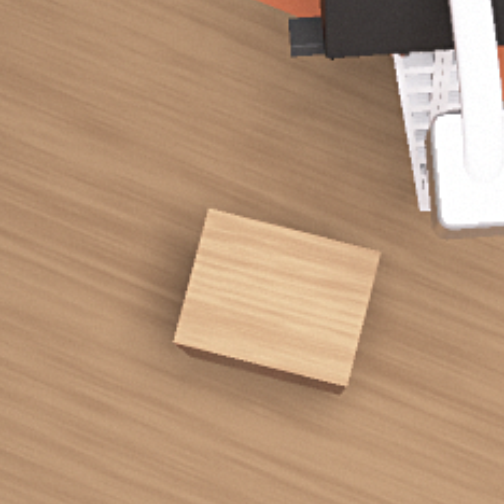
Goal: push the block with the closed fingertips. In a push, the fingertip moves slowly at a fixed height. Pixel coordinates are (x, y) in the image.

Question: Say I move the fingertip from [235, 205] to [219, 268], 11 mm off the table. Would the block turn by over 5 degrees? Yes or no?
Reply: Yes

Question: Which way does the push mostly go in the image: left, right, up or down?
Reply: down
